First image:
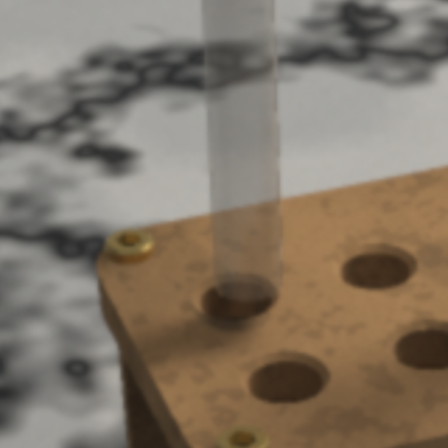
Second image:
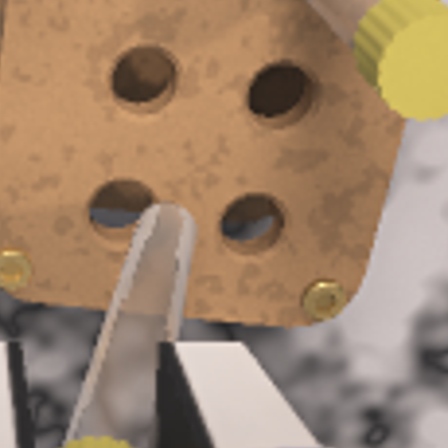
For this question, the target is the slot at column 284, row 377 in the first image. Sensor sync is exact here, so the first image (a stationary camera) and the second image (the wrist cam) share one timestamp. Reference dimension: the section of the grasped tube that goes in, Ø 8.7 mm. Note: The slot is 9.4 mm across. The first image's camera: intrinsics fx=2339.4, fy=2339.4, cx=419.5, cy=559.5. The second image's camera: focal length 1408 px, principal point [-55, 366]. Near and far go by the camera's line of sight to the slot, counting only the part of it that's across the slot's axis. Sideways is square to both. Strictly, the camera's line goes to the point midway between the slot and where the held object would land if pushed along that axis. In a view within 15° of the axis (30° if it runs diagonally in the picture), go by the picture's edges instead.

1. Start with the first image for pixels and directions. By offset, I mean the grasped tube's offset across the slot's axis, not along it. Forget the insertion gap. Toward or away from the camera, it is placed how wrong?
Too far away from the camera

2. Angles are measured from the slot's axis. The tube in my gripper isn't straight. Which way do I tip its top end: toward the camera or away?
Toward the camera.

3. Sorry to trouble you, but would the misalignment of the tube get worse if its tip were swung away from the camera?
No

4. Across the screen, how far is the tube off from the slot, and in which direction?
4.0 mm to the left

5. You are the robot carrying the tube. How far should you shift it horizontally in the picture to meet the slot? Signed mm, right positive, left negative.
+4.0 mm

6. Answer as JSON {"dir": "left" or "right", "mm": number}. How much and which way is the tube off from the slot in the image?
{"dir": "left", "mm": 4.0}
